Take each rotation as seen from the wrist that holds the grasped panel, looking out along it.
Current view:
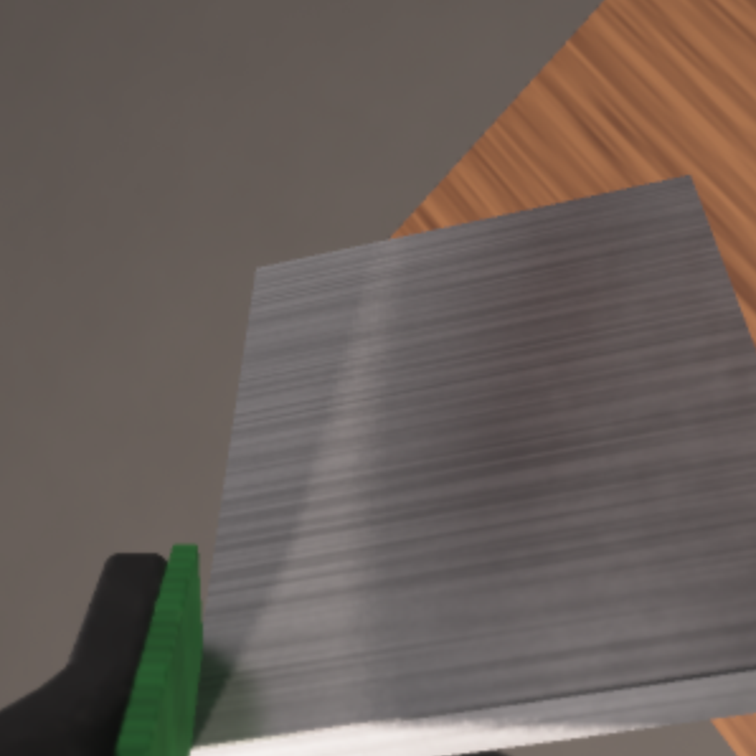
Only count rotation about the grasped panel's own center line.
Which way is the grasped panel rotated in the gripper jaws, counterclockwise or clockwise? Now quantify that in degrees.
counterclockwise, 15°
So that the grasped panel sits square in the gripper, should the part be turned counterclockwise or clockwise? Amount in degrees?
clockwise, 15°
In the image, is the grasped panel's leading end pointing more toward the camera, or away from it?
away
